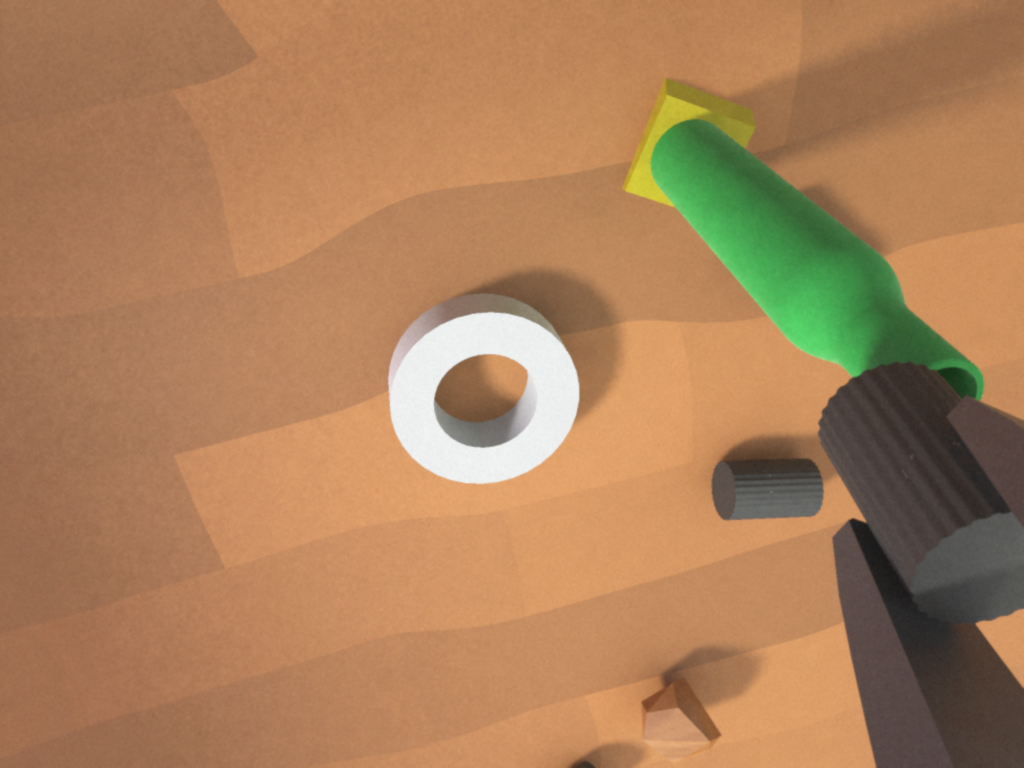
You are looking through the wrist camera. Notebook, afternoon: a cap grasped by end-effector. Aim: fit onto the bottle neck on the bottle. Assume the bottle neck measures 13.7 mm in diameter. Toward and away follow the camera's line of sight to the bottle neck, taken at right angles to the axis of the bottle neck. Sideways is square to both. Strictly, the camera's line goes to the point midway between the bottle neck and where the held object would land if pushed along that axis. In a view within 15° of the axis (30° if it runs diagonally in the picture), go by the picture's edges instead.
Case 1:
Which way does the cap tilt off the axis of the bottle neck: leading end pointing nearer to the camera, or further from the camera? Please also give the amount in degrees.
0°

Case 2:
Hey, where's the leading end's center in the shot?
(883, 416)

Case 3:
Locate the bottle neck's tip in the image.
(939, 400)

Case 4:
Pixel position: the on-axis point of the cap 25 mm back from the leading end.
(974, 543)

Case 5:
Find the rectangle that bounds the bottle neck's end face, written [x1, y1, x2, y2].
[893, 359, 985, 438]

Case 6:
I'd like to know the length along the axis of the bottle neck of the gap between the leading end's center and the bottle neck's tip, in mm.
2 mm

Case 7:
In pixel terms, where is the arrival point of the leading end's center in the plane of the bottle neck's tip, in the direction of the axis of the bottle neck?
(876, 408)
